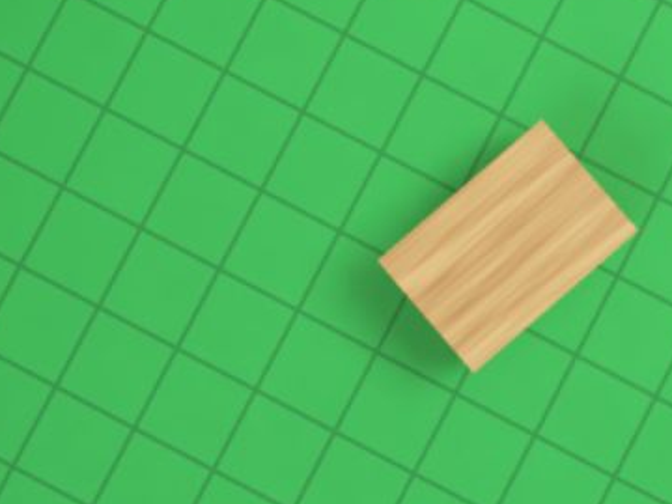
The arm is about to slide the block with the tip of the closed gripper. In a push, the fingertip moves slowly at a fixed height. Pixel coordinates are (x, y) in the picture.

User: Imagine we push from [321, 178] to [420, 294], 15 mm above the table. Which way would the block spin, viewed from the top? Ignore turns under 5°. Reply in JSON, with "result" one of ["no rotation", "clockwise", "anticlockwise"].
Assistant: {"result": "anticlockwise"}
